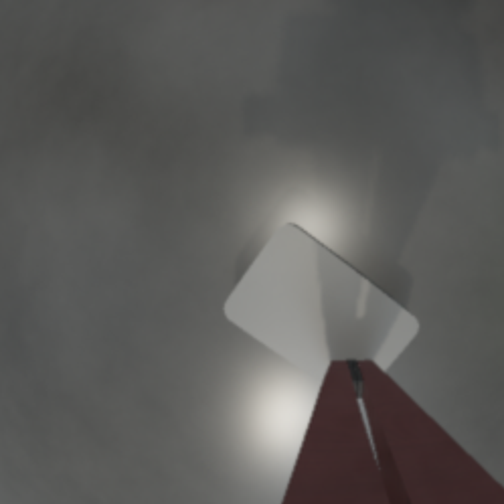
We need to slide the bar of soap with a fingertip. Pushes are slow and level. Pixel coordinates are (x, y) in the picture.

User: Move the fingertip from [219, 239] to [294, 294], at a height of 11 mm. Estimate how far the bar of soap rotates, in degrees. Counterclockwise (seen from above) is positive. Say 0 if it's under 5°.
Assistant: 0
